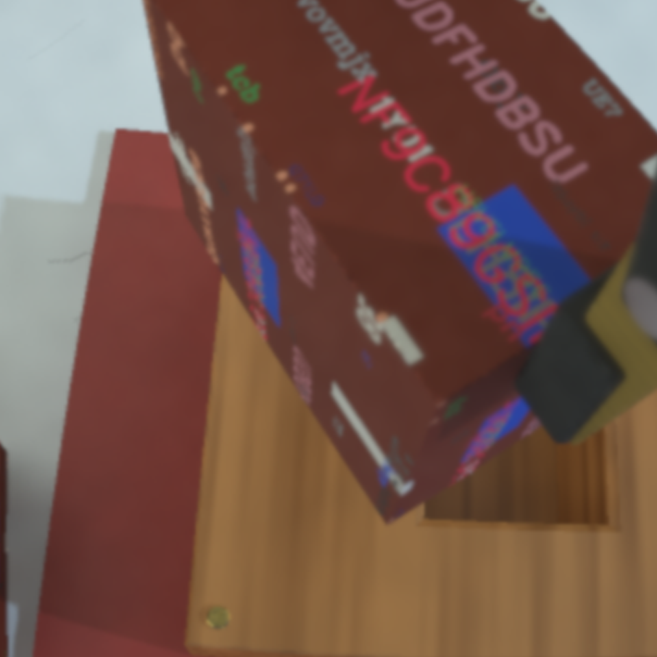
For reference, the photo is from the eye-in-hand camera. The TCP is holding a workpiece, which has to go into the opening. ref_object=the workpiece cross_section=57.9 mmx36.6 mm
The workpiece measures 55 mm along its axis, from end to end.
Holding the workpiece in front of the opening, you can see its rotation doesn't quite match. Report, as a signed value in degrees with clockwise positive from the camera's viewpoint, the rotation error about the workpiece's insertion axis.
-35 degrees
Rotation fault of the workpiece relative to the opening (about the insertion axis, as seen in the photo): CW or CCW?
CCW
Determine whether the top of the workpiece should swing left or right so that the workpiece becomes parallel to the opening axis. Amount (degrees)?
5° right
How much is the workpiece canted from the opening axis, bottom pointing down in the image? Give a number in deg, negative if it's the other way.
1
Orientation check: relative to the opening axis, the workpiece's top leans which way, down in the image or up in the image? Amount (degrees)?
1° up
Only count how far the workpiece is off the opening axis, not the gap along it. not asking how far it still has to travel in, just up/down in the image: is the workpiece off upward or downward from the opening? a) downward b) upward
a
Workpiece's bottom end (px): (382, 302)
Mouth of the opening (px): (519, 377)
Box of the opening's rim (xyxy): [425, 239, 612, 523]
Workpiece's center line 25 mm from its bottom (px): (396, 223)
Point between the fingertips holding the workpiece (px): (408, 135)
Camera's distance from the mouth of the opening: 19.7 cm
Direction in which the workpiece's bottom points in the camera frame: [0.00, 0.50, 0.87]
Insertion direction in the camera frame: [-0.08, 0.48, 0.87]
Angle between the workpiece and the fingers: 0°
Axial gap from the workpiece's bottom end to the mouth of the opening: 44 mm
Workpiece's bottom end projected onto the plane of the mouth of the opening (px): (347, 392)
